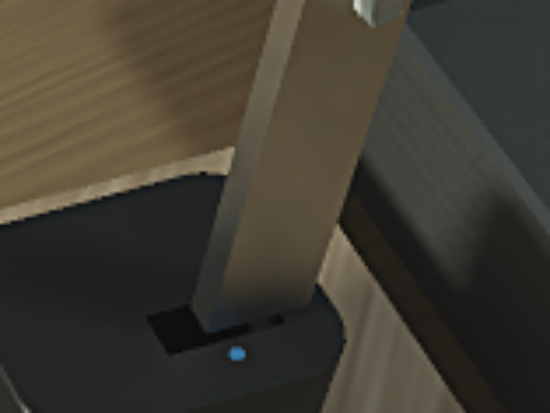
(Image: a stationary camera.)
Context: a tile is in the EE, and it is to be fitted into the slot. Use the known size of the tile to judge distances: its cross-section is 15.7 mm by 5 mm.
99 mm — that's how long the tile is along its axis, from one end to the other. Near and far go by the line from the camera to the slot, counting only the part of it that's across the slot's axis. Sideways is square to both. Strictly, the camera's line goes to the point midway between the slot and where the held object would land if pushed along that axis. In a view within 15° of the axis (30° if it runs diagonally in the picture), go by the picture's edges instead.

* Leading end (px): (249, 307)
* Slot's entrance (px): (215, 319)
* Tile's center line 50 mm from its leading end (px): (324, 64)
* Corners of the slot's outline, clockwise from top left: (144, 316), (261, 284), (286, 323), (168, 356)
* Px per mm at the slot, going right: 7.4
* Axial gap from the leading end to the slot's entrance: 1.8 mm
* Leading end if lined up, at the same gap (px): (217, 312)
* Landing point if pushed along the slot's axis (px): (246, 314)
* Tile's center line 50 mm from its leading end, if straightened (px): (324, 64)
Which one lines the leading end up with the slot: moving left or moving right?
Left
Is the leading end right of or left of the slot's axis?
Right
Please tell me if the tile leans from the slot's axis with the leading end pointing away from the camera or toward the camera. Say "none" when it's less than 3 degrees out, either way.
none
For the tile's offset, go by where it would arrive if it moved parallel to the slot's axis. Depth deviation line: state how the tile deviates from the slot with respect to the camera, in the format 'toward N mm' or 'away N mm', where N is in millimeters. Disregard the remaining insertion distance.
away 2.5 mm
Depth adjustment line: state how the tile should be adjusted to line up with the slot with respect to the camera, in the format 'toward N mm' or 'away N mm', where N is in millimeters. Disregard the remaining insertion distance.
toward 2.5 mm
